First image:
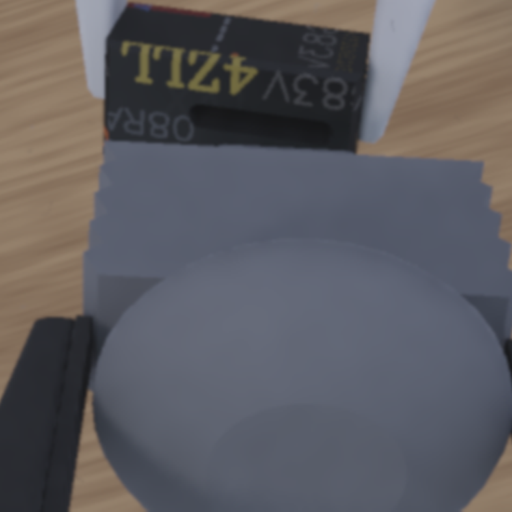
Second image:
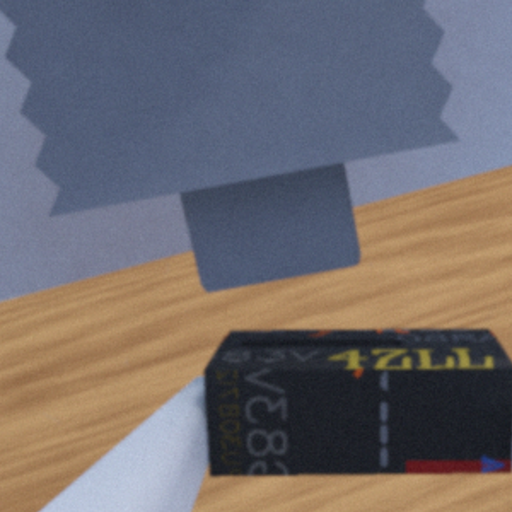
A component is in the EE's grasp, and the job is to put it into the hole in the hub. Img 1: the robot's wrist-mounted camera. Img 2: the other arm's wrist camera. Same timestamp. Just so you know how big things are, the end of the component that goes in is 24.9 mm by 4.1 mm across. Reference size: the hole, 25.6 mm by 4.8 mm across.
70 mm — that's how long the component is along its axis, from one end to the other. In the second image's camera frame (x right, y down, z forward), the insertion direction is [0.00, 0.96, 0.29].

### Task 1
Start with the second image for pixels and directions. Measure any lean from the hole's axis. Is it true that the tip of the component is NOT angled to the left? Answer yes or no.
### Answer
yes

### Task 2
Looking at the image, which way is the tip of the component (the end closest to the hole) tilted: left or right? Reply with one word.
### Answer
right

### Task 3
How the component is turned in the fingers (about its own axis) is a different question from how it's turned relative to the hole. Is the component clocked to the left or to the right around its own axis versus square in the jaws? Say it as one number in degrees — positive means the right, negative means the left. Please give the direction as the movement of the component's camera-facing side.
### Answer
0

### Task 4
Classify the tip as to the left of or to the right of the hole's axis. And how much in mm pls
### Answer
5.9 mm left

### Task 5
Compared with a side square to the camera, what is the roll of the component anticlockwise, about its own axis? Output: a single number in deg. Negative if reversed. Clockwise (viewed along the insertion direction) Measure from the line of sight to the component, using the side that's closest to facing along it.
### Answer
-6

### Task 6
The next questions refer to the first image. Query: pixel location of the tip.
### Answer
(285, 158)

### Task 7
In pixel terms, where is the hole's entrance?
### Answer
(260, 124)

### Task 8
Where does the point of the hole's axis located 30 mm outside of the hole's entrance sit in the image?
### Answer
(229, 220)

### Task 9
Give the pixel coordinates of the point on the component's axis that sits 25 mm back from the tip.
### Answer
(291, 247)

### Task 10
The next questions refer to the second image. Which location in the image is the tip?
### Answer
(282, 277)

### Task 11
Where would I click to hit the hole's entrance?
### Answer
(322, 343)

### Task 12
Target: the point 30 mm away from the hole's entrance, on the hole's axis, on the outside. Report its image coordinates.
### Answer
(318, 144)

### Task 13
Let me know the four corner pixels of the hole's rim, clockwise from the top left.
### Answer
(242, 340), (402, 339), (404, 345), (239, 347)

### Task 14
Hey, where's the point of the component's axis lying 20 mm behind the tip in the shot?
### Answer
(254, 144)

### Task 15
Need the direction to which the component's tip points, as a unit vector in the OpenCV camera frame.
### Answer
[0.18, 0.94, 0.28]

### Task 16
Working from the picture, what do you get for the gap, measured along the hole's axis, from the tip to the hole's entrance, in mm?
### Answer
10.4

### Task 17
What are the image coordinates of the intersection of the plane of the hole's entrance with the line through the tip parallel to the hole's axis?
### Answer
(284, 343)

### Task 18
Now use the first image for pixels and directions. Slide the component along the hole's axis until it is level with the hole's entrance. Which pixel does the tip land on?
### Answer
(293, 127)

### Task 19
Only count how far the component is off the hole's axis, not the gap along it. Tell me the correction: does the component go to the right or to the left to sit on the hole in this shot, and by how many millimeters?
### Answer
To the left, 5.7 millimeters
